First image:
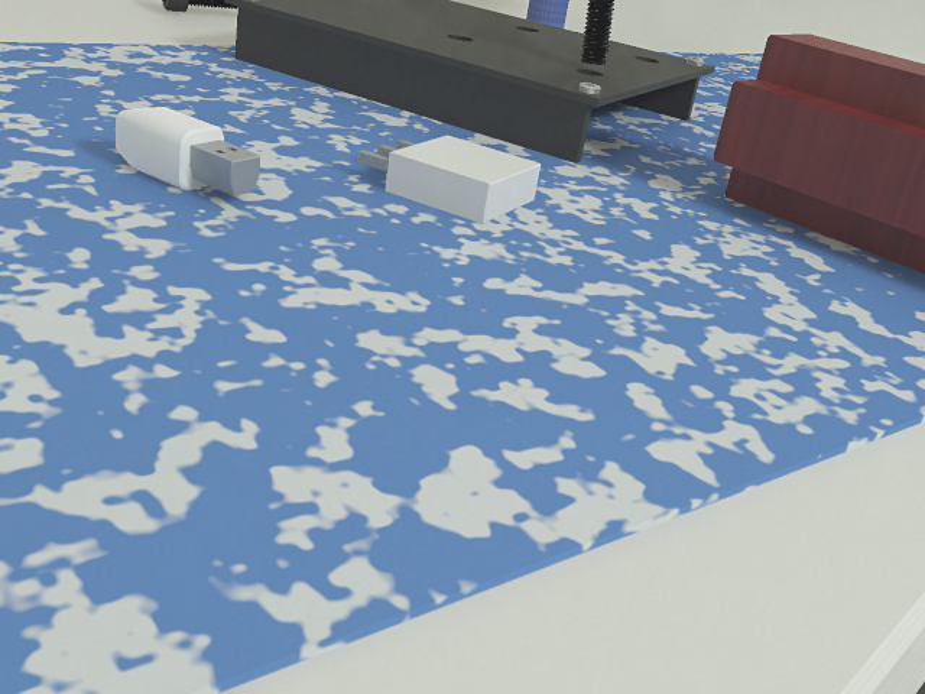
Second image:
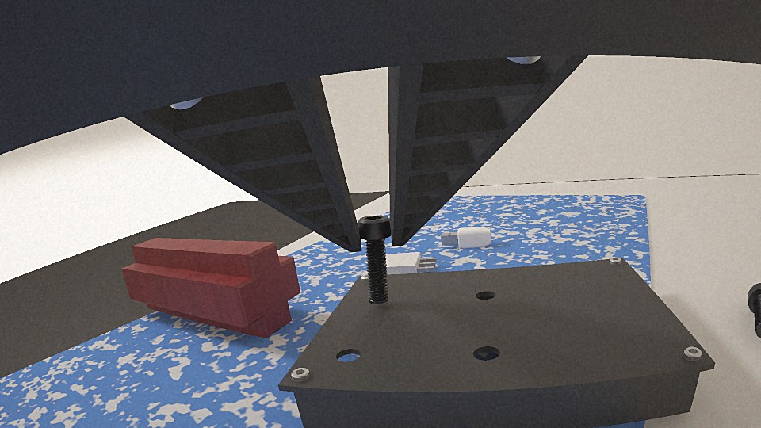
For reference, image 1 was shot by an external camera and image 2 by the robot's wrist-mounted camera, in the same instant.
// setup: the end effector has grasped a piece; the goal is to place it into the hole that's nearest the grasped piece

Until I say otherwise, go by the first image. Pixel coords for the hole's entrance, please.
[589, 72]
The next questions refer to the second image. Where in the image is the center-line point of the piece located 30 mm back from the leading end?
[374, 227]
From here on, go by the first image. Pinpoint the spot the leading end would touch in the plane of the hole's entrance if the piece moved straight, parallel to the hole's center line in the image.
[591, 69]
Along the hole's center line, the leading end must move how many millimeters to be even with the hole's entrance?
2.2 mm
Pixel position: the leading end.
[593, 62]
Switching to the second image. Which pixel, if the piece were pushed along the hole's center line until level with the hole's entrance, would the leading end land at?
[379, 304]
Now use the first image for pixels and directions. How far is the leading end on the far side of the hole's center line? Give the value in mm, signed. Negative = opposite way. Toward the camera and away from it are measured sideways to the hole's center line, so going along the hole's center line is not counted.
4.8
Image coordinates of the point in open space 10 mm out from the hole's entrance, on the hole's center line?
[596, 37]
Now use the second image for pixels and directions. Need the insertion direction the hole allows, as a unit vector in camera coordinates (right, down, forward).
[0.12, 0.97, 0.20]
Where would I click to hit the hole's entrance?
[378, 300]
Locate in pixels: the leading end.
[378, 299]
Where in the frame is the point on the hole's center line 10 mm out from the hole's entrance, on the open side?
[375, 277]
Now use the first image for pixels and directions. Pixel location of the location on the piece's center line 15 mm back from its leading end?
[600, 8]
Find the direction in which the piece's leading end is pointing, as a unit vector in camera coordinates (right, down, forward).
[-0.07, 0.89, 0.44]
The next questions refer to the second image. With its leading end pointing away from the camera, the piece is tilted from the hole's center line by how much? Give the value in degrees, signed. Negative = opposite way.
-1
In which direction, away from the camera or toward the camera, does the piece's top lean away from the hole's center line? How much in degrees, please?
Away, 1 degree
